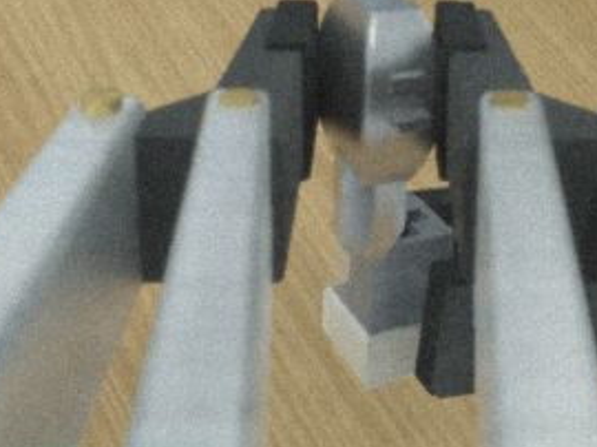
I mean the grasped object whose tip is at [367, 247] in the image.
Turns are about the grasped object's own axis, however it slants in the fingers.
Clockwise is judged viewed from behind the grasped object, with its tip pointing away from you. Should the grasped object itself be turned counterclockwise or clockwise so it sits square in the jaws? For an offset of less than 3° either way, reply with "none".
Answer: clockwise
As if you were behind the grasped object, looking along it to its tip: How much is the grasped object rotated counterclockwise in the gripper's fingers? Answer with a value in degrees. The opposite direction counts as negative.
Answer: 24
